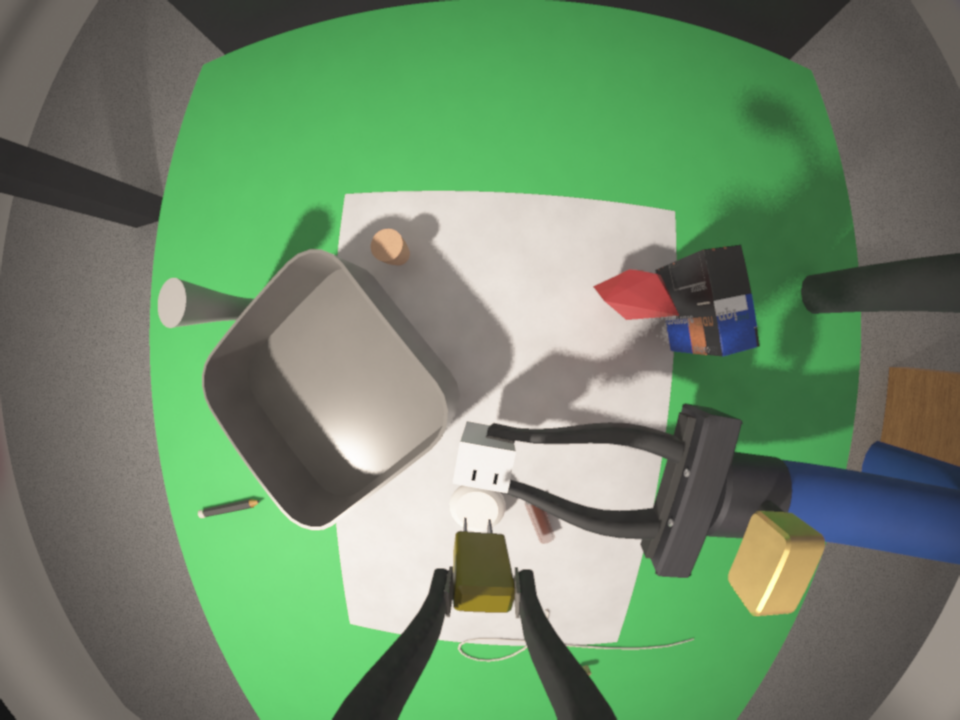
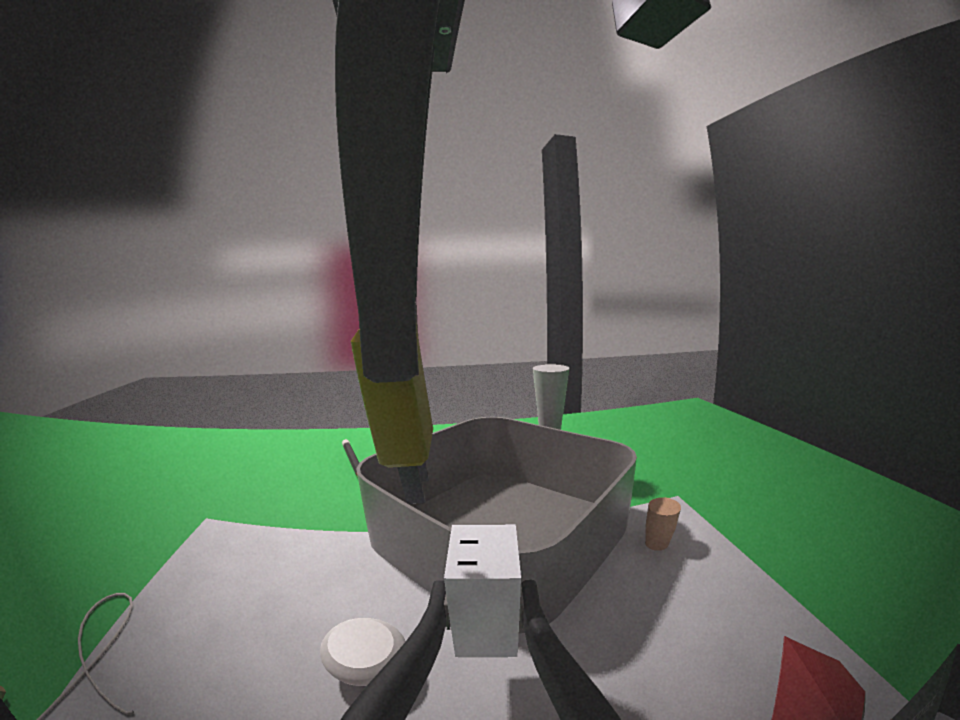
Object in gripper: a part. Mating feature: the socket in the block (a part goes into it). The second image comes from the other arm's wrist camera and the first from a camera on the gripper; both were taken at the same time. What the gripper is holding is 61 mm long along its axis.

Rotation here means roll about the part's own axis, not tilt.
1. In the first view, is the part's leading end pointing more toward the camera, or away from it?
Away

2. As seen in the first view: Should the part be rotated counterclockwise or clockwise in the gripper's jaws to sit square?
Counterclockwise

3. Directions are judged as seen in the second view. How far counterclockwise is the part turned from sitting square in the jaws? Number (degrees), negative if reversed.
-8
